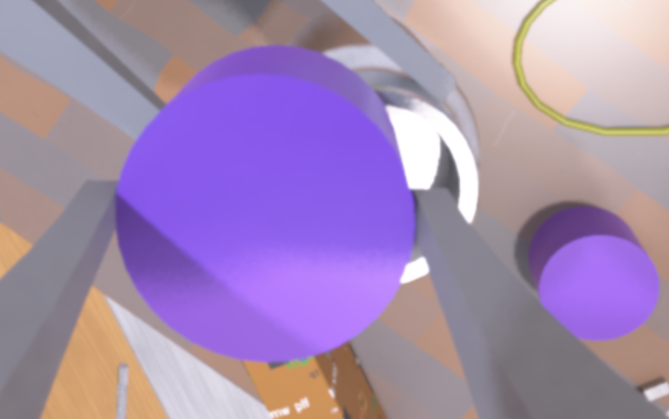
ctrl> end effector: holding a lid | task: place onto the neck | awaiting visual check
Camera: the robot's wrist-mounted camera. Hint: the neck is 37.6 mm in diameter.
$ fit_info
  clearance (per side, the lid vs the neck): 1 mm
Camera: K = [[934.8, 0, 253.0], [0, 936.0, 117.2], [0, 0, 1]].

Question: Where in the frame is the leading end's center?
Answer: [277, 167]
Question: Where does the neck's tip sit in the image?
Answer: [374, 190]
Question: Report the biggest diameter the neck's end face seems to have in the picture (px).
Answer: 203 px
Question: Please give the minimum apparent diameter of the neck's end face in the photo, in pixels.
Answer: 194 px
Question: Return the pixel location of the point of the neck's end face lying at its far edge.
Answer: [374, 285]
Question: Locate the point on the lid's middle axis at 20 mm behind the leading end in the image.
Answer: [268, 200]
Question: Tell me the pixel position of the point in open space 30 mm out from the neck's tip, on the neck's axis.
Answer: [385, 246]
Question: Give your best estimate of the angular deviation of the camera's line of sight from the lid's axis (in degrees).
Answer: 15.7°
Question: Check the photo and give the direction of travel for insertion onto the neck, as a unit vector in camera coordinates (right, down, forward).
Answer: [0.07, -0.20, 0.98]
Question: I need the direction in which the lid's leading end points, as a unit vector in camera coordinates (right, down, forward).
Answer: [0.09, -0.21, 0.97]
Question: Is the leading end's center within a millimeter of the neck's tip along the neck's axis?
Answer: Yes
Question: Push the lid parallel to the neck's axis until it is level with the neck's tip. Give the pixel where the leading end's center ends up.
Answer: [277, 166]
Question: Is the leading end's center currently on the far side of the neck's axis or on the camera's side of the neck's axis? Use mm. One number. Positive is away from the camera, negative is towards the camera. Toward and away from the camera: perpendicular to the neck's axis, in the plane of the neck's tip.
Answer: -5
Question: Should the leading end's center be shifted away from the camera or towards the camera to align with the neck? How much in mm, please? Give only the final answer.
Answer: Away, 5 mm
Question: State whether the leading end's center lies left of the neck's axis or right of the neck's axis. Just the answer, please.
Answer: Left
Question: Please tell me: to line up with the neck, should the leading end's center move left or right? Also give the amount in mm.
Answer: Right, 17 mm
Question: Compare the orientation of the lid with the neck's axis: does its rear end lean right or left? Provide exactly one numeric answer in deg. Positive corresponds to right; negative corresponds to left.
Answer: -1.3
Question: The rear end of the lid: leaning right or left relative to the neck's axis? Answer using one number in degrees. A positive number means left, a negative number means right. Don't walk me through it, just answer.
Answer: +1.3
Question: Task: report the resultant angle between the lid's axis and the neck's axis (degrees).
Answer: 1.5°
